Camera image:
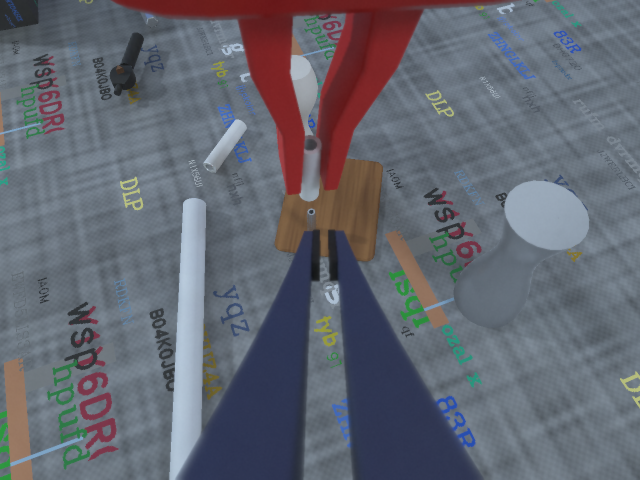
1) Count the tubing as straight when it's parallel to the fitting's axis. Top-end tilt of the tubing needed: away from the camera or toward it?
The top end needs tilting 5.7° away from the camera.
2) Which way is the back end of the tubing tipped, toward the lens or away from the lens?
Toward the lens
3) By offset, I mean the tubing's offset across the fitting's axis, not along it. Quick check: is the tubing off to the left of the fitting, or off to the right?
It's off to the left.
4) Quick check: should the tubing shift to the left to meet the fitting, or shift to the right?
It should shift to the right.
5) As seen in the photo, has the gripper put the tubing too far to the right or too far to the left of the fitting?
It has put it too far to the left.
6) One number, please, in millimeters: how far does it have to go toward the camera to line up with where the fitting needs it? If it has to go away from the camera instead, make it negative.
-9 mm
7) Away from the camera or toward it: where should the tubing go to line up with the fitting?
Away from it
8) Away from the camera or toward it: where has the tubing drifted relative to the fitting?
Toward it
